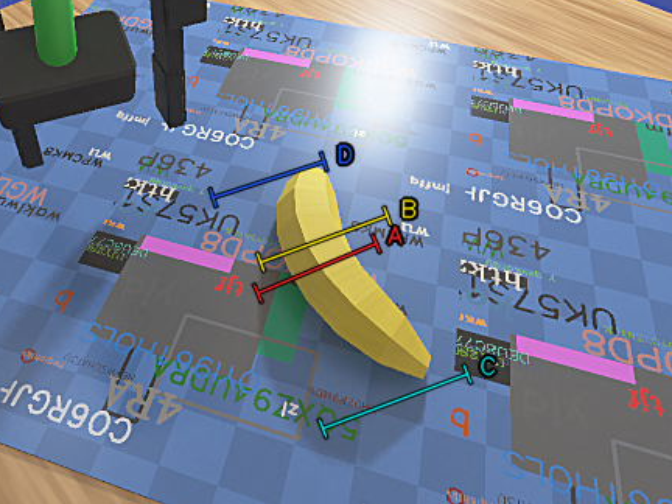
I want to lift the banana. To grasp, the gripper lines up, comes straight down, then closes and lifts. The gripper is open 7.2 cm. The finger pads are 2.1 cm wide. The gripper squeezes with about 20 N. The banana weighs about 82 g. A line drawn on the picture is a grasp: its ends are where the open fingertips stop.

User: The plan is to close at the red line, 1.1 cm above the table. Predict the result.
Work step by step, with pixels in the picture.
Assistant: Open fingertips: (257, 293) and (376, 243)
Way in: clear.
The fingers overlap it by 1.9 cm from their tips.
Width at the pads: 3.8 cm
Once gripped, the pads press on it about 5° from head-on.
Weight: about 82 g
Center of mass: (330, 257), 0.6 cm horizontally from the middle of where it's gripped
The pads can hold that.
Answer: It's held firmly, and lifts cleanly.
